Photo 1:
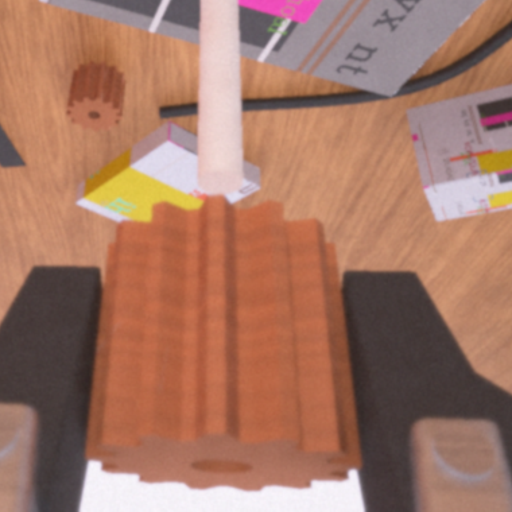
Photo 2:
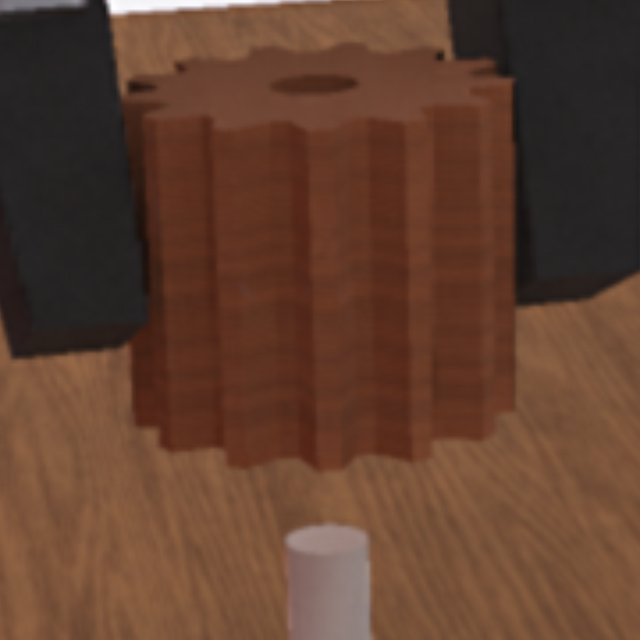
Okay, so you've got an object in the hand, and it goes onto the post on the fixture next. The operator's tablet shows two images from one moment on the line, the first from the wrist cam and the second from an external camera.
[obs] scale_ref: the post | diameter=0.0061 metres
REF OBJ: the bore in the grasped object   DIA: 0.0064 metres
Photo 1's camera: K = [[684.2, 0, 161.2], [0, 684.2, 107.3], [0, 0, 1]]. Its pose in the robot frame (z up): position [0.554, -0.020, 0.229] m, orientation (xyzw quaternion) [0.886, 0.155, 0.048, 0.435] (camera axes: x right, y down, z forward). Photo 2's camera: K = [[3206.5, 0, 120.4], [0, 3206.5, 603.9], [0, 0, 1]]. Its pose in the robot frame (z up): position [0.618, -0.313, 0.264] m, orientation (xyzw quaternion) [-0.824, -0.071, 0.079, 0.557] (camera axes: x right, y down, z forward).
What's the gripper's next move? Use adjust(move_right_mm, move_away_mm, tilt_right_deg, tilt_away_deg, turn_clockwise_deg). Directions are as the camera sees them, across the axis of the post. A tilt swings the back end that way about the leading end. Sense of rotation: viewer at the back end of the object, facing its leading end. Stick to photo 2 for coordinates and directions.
adjust(0.0, 0.0, 0, 0, 0)
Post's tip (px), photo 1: [220, 182]
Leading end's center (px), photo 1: [220, 252]
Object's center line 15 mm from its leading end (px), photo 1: [220, 377]
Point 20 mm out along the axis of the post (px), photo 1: [220, 330]
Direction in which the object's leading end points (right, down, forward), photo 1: [0.05, -0.78, 0.62]
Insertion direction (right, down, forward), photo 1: [0.05, -0.78, 0.62]
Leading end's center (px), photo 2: [323, 408]
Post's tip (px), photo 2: [327, 539]
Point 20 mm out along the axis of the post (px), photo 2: [319, 279]
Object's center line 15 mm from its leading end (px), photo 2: [317, 208]
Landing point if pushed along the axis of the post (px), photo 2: [327, 539]
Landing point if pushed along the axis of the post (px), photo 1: [220, 182]
